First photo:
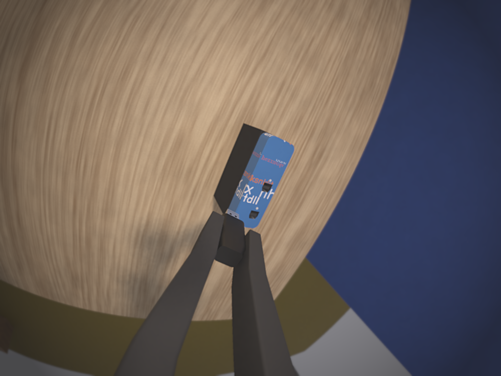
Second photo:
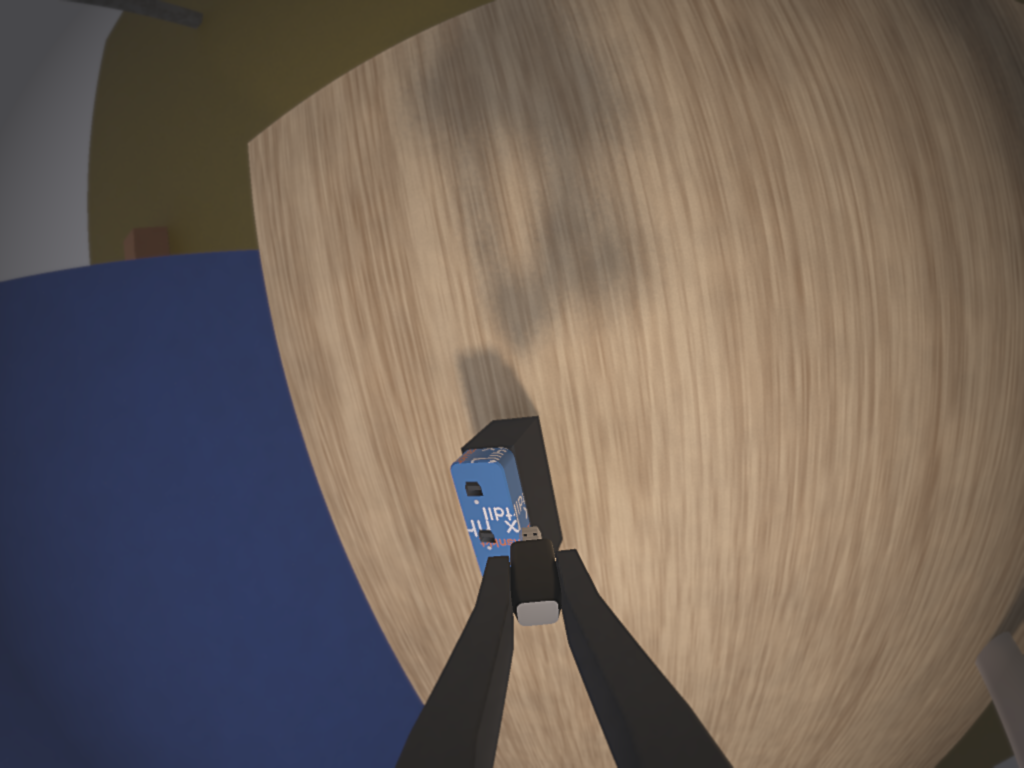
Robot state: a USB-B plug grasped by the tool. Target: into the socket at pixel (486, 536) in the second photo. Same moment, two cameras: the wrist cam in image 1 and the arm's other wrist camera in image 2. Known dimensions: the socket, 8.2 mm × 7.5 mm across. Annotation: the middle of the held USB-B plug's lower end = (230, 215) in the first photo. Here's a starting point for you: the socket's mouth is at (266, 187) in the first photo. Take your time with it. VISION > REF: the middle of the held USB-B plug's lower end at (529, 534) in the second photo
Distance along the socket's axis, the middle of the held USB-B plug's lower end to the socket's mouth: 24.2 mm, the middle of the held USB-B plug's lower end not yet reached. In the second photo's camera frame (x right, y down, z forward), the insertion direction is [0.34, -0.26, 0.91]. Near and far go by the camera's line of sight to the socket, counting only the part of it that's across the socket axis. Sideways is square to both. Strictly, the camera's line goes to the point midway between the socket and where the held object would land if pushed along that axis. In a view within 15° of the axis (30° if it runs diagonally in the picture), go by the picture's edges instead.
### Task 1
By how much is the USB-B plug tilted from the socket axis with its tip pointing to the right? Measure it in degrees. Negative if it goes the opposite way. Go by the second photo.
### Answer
-16
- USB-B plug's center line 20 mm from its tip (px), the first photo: (229, 231)
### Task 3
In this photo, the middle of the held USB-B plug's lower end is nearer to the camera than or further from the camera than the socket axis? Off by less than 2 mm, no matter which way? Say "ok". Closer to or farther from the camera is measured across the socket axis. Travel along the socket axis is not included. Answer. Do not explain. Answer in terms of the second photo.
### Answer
nearer
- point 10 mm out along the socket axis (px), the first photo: (272, 193)
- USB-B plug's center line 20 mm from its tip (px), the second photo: (533, 566)
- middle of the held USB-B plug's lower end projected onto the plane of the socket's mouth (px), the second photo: (547, 502)
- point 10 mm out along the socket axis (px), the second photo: (477, 548)
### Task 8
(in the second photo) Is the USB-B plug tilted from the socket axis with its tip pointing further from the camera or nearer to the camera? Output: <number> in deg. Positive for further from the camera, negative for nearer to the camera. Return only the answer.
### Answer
13
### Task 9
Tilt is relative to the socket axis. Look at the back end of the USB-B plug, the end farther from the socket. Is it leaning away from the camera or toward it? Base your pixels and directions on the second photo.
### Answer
Toward it
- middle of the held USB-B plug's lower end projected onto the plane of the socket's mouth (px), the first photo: (220, 198)
